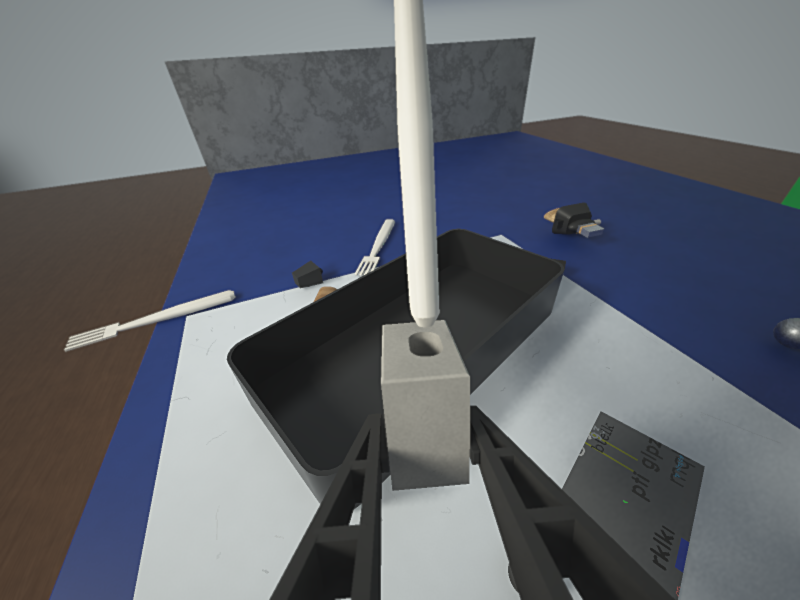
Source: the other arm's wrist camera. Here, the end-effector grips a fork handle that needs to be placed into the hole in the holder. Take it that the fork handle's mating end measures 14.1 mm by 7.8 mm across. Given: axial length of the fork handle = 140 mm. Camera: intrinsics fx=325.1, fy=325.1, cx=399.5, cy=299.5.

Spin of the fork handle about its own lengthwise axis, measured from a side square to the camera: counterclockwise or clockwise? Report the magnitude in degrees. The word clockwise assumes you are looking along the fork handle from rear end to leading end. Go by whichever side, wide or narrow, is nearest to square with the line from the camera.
counterclockwise, 5°
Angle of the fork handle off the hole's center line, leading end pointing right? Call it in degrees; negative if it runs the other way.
0
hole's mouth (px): (425, 343)
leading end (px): (424, 321)
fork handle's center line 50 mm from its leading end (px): (414, 132)
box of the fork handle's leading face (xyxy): [416, 315, 433, 327]
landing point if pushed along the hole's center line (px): (425, 342)
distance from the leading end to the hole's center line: 1 mm
